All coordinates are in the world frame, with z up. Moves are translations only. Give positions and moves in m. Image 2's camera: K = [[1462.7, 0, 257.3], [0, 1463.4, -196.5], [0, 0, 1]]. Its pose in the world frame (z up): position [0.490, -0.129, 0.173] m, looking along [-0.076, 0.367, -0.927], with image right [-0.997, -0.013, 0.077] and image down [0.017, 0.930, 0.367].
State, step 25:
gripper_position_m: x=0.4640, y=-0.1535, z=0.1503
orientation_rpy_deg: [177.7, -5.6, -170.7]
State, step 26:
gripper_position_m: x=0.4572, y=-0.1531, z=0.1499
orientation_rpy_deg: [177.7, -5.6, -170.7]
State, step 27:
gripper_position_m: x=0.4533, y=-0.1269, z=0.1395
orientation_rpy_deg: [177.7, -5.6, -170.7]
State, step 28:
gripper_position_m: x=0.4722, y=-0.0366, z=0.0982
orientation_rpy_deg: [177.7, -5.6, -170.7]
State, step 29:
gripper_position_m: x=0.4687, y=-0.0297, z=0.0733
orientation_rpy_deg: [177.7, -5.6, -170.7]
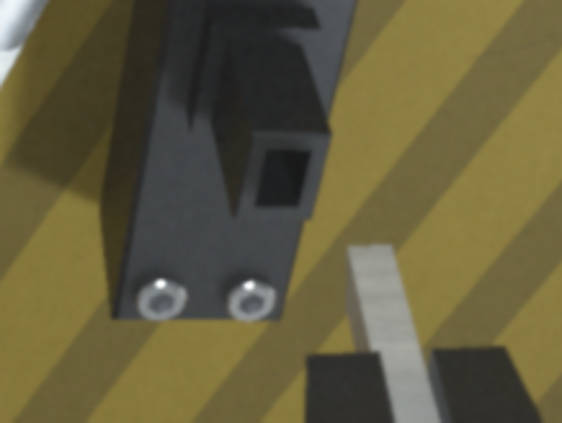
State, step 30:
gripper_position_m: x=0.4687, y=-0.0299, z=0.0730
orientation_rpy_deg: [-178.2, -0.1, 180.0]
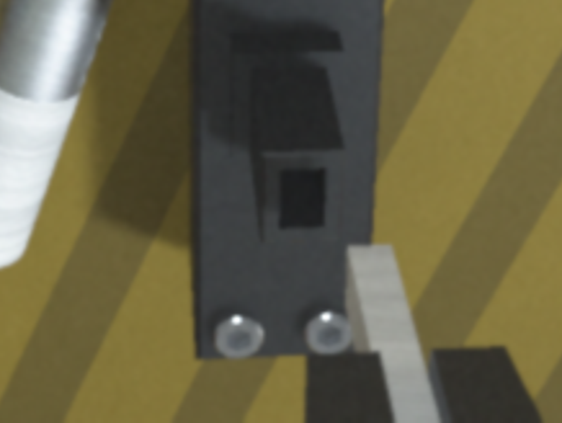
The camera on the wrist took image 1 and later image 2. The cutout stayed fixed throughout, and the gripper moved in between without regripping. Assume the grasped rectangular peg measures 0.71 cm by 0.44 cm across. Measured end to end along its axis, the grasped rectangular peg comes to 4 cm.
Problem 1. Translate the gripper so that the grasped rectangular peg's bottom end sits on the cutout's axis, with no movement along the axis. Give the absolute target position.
x=0.4743, y=-0.0316, z=0.0730
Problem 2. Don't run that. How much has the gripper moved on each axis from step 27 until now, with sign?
x=0.0154, y=0.0970, z=-0.0665
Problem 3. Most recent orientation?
[-178.2, -0.1, 180.0]
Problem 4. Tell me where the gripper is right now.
x=0.4687, y=-0.0299, z=0.0730
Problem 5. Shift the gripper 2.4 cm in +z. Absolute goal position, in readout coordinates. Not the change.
x=0.4687, y=-0.0299, z=0.0970
